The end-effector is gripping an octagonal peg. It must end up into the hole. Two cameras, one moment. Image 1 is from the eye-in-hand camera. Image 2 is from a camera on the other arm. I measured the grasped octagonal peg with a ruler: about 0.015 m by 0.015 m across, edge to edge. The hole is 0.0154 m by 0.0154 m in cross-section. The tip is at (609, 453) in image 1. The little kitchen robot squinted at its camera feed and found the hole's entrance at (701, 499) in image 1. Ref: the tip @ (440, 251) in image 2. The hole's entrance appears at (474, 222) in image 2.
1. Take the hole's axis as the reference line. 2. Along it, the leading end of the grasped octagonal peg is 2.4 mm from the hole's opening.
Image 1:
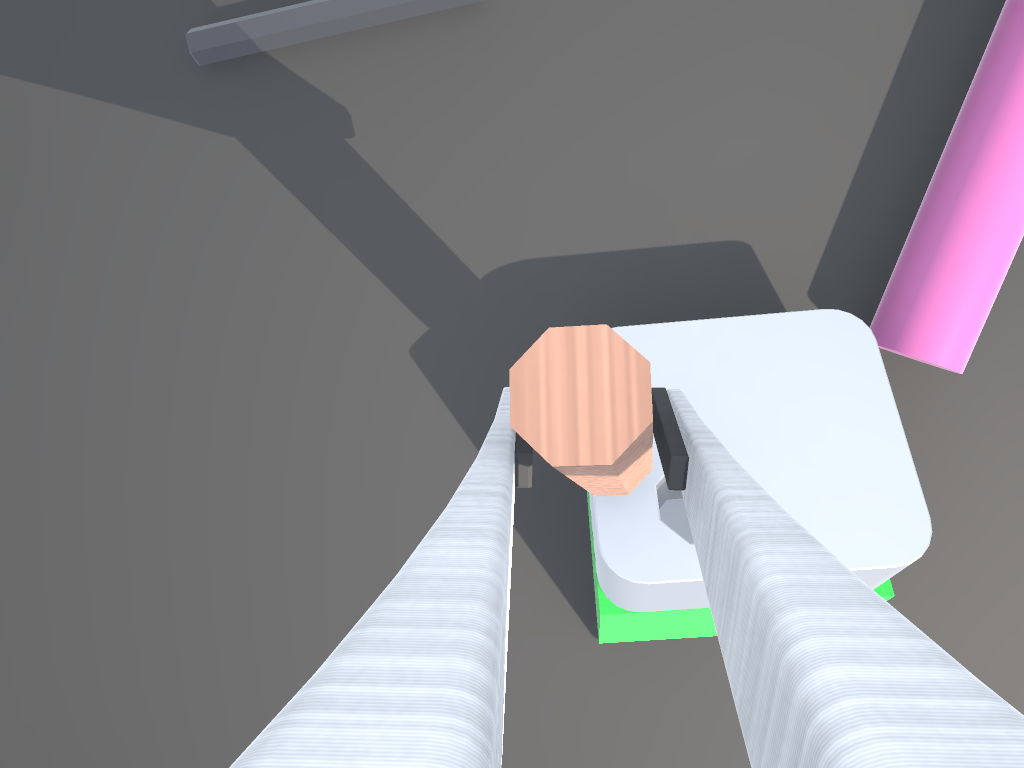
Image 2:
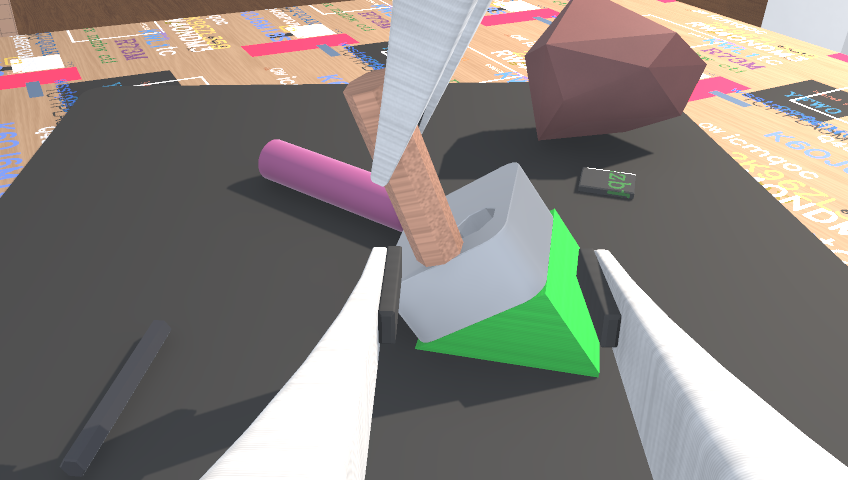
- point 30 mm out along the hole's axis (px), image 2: (424, 150)
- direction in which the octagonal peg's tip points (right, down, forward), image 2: [0.34, 0.79, 0.51]
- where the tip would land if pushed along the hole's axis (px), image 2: (444, 256)
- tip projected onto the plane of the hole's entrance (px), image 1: (609, 458)
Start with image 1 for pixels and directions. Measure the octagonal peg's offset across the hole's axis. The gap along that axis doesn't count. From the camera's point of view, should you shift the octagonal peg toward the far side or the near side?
The near side
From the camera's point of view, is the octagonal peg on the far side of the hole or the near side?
The far side
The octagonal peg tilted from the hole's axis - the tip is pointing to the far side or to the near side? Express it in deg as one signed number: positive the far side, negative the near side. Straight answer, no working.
17
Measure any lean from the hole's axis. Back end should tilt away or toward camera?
away
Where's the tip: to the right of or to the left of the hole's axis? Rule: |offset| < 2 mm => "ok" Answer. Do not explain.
left
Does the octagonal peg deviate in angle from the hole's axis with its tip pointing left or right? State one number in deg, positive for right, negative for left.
1
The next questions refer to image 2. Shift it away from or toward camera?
Away
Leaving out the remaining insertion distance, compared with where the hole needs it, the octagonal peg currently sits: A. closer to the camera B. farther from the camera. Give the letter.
A
